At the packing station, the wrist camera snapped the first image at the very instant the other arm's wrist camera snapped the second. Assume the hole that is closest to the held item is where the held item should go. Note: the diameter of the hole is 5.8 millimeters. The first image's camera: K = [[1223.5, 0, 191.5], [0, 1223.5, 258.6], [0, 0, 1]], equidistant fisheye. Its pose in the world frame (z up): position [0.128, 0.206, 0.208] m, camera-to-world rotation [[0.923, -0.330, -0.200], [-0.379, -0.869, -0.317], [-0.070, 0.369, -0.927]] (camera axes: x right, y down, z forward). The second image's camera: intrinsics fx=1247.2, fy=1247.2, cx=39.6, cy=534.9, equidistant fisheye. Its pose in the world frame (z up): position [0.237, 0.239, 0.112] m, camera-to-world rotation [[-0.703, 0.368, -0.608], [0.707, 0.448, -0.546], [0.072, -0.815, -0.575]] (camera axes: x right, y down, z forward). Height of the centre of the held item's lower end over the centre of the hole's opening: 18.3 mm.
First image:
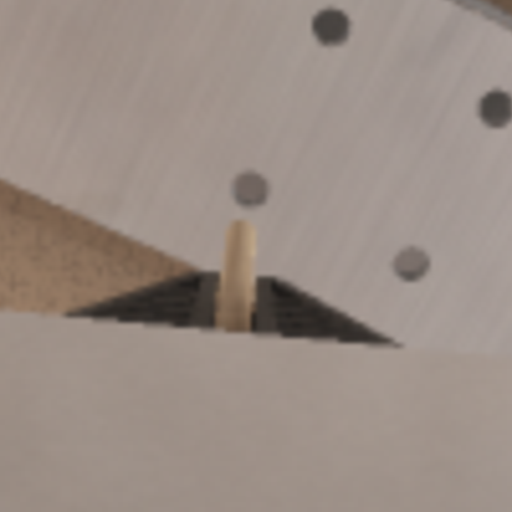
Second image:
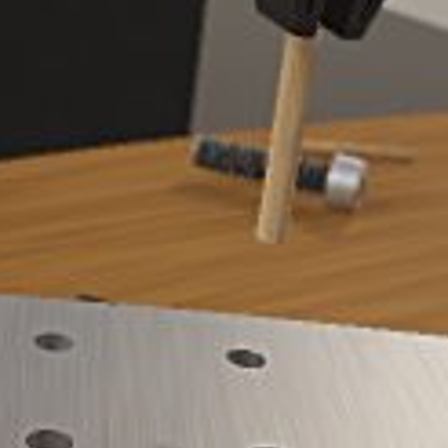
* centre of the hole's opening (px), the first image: x=250, y=189
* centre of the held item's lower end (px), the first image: x=240, y=233
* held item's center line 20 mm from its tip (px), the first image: x=235, y=291
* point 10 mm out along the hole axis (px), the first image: x=248, y=212
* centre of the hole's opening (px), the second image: x=246, y=358
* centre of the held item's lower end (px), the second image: x=270, y=238
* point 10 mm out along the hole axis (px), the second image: x=257, y=294
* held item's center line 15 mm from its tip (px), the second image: x=287, y=133
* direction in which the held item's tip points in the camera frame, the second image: [-0.07, 0.81, 0.58]
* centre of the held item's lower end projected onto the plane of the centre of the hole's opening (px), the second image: x=250, y=357
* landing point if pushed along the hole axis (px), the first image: x=244, y=190
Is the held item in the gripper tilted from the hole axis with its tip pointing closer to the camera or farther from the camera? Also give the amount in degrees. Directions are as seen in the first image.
0 deg
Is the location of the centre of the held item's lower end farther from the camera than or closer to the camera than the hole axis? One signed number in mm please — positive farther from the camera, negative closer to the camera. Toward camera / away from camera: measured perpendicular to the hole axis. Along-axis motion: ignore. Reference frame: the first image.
0.2
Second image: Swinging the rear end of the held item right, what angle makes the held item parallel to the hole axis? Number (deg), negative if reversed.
0
